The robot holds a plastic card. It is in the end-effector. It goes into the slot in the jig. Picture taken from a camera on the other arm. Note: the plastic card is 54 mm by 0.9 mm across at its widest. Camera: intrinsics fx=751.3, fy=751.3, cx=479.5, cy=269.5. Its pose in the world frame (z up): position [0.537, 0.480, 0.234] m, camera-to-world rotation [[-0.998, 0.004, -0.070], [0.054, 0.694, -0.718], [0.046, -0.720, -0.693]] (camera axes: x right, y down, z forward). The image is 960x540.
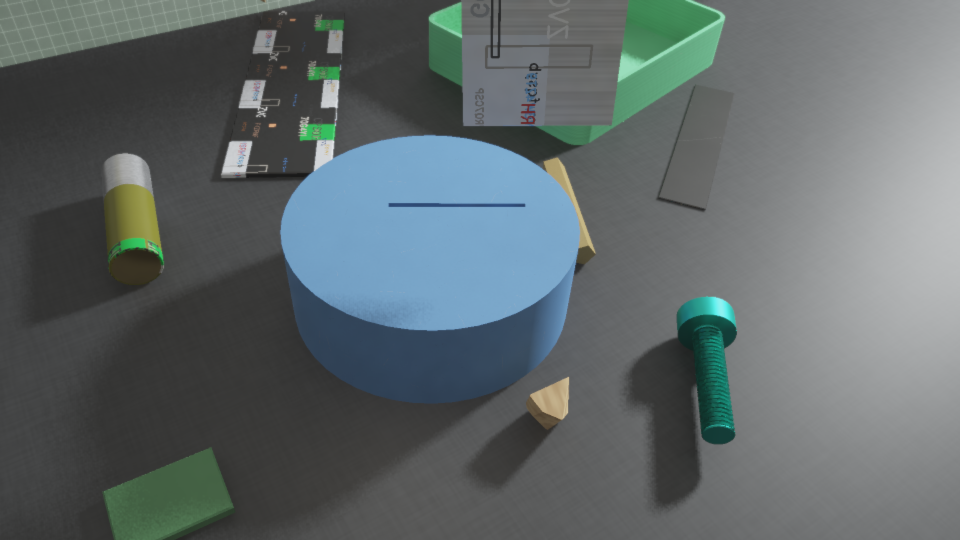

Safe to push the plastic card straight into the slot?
No. Tilt the plastic card's upper end 3° right, pivoting on its tip. Twist it 3° counterclockwise, as seen from its upper end. Move the plastic card 28 mm left and 2 mm away from the camera. Then slide it straight in.

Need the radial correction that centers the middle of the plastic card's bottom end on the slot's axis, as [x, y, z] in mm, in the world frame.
[28.0, -4.9, 0.0]

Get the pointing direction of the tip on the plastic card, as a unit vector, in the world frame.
[-0.04, 0.03, -1.00]

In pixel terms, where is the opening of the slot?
(457, 205)

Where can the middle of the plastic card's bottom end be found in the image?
(537, 125)

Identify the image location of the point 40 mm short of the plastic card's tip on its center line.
(543, 19)

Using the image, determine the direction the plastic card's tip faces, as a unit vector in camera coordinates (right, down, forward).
[0.00, 0.74, 0.67]

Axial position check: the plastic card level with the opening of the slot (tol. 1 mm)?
no

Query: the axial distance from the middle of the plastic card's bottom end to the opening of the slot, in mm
41 mm

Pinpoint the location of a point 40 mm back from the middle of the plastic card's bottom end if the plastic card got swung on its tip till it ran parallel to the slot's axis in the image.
(549, 21)

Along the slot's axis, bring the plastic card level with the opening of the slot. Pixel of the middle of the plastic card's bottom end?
(527, 213)
